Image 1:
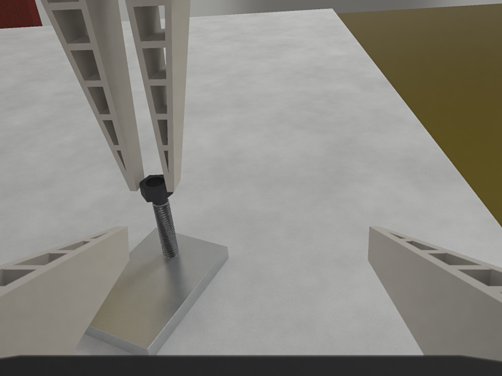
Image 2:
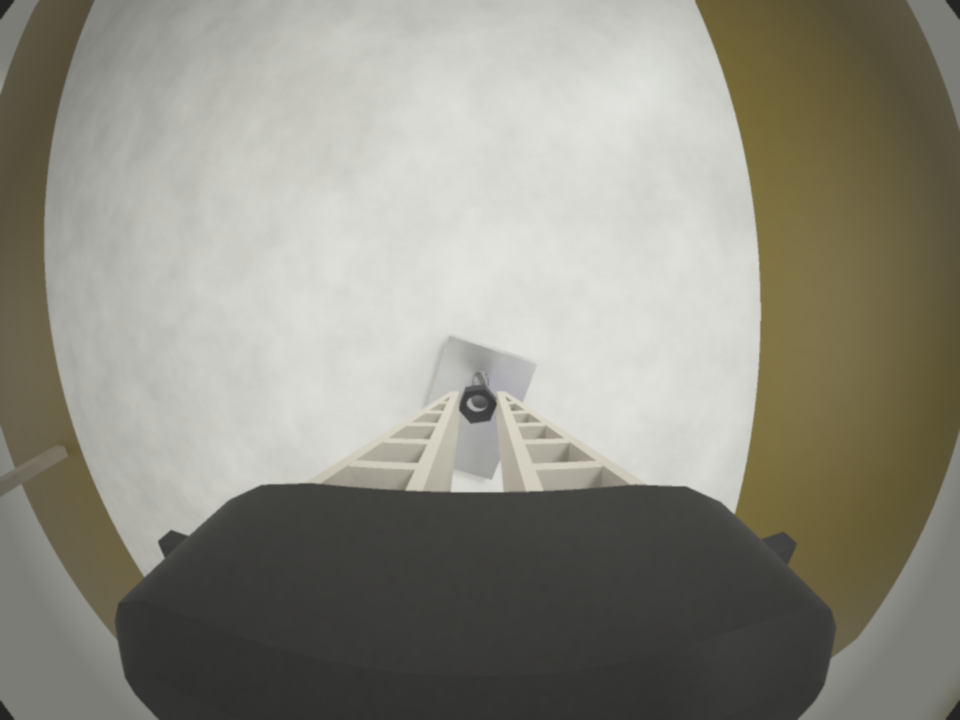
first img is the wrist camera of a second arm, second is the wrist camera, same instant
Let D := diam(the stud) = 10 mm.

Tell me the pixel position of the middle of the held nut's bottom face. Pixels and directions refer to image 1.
x=157, y=194
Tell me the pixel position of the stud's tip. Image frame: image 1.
x=160, y=201
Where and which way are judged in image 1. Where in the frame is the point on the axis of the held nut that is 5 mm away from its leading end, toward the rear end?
x=156, y=187
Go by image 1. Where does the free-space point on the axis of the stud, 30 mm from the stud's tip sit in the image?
x=151, y=155
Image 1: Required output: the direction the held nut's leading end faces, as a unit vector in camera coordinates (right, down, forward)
[0.04, 0.84, 0.54]
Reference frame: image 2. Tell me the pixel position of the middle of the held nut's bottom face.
x=477, y=400
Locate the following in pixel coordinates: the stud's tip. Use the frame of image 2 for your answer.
x=480, y=400
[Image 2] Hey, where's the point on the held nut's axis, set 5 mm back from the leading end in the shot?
x=477, y=404
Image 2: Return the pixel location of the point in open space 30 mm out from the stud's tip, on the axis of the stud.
x=480, y=423
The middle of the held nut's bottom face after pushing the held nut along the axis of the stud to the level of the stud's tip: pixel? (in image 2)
x=477, y=398
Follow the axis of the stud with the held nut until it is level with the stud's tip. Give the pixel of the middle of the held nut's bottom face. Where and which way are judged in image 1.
x=158, y=200
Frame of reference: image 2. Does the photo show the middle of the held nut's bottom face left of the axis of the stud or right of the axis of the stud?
left
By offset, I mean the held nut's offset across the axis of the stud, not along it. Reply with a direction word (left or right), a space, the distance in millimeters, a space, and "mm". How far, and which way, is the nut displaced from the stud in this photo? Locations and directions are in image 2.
left 1.5 mm
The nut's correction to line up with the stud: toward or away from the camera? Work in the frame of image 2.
Away
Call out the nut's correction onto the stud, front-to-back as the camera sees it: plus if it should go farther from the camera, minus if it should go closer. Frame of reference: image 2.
+1.0 mm
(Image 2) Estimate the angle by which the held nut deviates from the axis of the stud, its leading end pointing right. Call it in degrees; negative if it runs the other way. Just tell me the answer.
-1
